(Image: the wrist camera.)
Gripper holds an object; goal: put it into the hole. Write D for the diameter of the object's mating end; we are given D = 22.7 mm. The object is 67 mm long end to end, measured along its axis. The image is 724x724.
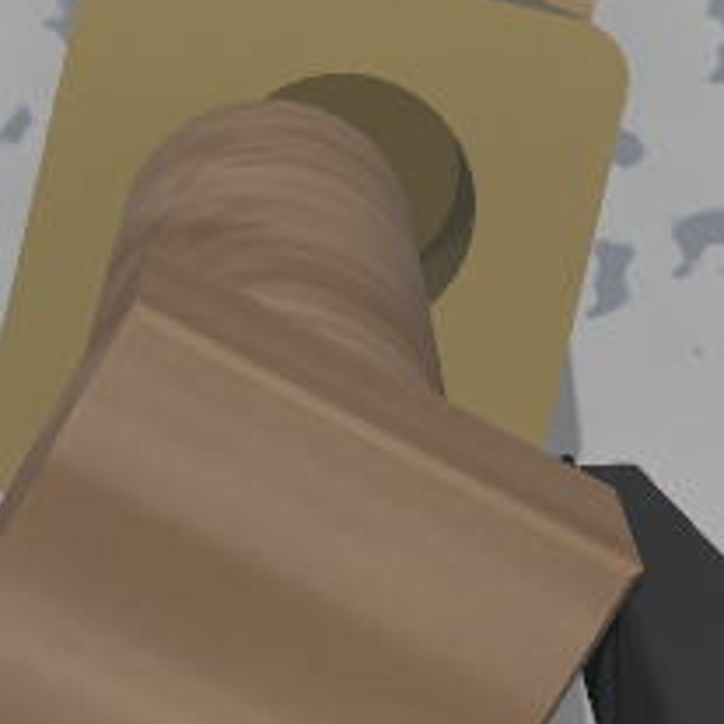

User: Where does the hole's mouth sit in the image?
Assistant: (342, 206)

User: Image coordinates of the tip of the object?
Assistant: (267, 242)

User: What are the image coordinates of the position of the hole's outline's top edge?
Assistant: (342, 73)

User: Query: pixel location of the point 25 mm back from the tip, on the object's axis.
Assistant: (262, 358)

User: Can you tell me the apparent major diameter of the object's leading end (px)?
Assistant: 293

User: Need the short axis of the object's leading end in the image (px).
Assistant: 280

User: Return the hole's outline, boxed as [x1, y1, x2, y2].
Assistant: [209, 73, 474, 338]

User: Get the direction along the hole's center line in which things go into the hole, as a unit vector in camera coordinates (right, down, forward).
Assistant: [0.00, -0.01, 1.00]

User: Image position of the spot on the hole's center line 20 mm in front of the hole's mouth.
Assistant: (342, 243)

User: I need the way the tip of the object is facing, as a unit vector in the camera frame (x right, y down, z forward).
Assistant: [-0.02, -0.15, 0.99]

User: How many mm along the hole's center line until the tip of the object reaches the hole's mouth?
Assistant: Hard to tell from nearly end-on: roughly 10 to 29 mm. A side view would help.

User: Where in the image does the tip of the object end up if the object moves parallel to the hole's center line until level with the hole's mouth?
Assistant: (274, 207)

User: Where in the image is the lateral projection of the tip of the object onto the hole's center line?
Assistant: (342, 240)

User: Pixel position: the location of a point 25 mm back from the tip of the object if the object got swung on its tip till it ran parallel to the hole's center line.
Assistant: (253, 303)

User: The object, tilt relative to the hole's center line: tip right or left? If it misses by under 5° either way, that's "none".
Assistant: none

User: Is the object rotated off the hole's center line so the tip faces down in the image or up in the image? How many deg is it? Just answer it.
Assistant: 8° up

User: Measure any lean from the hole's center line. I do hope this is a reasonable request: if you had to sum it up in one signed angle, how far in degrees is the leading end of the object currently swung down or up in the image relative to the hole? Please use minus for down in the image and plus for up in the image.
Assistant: +8°

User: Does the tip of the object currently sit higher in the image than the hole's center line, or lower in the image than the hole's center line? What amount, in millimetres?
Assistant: 0.2 mm lower

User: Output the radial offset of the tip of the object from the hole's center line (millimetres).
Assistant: 5.8
